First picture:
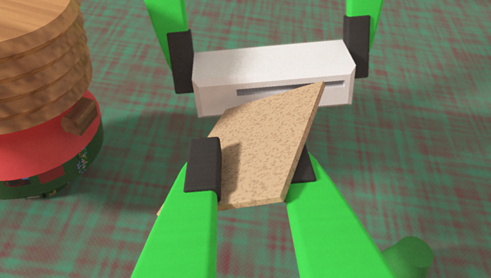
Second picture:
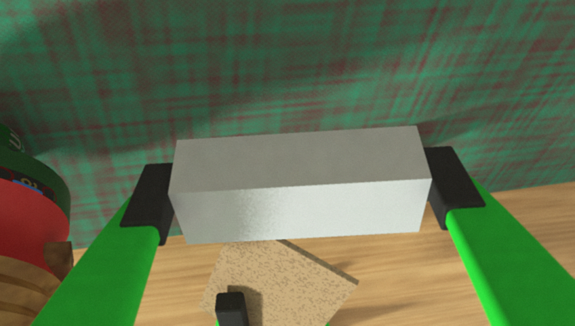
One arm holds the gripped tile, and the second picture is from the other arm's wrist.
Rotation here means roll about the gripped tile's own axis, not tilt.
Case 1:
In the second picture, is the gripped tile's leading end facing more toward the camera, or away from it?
toward
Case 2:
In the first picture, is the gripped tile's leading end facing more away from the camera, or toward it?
away
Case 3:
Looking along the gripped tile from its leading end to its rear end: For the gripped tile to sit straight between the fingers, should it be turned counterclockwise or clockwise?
counterclockwise
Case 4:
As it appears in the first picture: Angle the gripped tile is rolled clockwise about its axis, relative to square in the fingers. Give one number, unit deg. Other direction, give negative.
-24.4
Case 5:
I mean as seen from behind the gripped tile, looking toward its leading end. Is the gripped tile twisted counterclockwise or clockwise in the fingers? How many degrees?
counterclockwise, 24.4°
